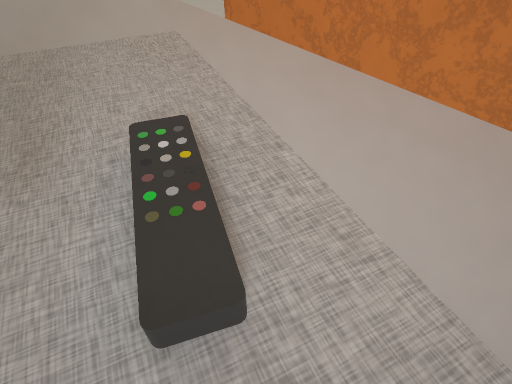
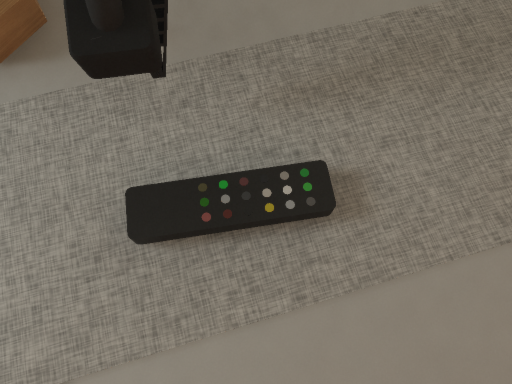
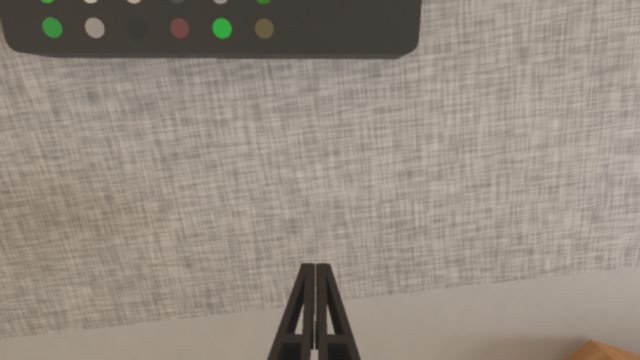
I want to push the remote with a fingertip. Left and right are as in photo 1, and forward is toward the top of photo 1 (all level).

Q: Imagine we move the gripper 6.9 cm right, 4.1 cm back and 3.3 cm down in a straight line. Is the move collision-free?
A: Yes.
